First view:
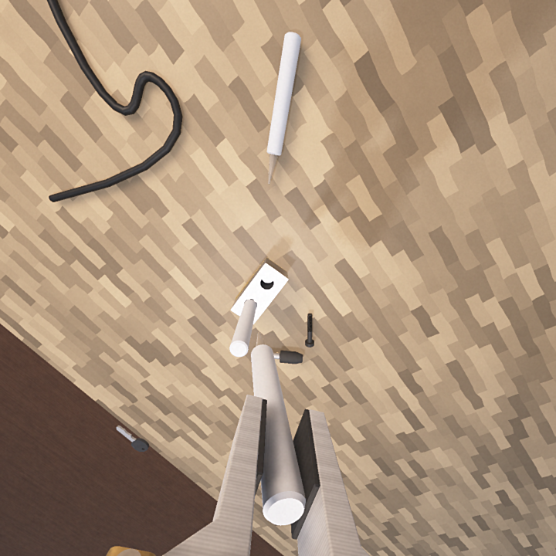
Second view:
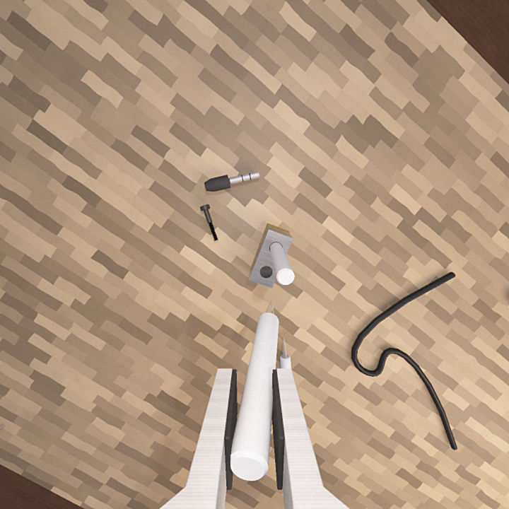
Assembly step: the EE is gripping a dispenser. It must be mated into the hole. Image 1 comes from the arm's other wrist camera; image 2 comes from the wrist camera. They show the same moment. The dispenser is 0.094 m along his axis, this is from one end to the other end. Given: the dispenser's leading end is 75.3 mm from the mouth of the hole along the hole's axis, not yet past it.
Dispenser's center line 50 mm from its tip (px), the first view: [267, 391]
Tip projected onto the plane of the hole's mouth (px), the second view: [266, 264]
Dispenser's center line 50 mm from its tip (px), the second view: [263, 356]
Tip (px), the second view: [271, 301]
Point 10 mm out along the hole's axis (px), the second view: [266, 275]

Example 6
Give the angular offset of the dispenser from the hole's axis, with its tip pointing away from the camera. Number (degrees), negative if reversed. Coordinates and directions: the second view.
-1
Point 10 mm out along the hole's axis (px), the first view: [266, 286]
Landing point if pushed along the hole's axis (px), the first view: [265, 291]

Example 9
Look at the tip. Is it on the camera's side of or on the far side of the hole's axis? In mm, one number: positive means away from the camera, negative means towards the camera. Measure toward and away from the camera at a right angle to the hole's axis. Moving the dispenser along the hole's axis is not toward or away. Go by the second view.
-7.5

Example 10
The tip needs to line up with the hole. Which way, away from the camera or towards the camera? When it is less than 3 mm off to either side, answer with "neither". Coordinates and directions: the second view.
Away
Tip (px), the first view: [259, 333]
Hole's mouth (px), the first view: [267, 283]
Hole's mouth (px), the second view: [266, 272]

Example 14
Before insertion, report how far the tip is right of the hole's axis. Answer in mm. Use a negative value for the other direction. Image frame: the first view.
-0.7
